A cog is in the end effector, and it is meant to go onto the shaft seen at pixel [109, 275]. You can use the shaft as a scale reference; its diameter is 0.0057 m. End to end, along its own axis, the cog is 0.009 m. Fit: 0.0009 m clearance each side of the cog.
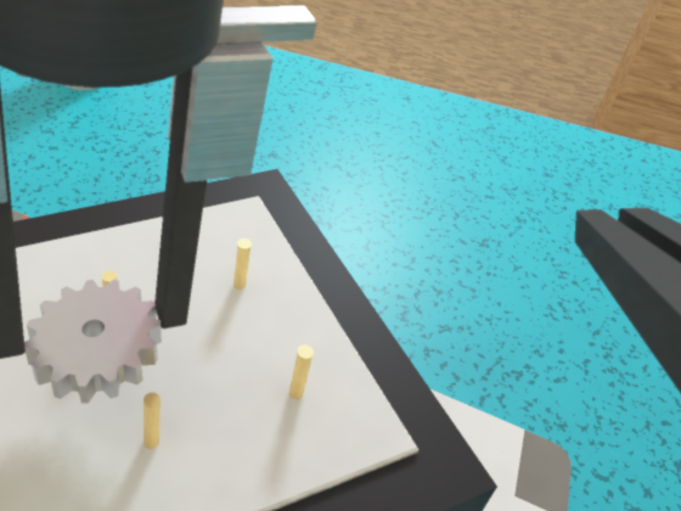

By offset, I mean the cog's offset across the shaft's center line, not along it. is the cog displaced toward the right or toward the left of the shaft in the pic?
toward the left
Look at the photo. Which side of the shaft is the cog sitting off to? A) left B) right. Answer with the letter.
A
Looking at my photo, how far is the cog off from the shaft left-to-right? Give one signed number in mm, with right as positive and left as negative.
-6.3 mm
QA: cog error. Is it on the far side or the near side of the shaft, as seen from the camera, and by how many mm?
Near side, 35.2 mm
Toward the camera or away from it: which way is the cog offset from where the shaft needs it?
Toward
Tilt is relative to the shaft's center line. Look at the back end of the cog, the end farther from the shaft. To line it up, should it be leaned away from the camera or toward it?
Toward it
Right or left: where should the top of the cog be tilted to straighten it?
right
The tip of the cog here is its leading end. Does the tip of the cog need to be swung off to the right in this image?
No.
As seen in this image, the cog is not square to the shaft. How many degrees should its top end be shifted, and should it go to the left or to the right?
3 degrees, to the right
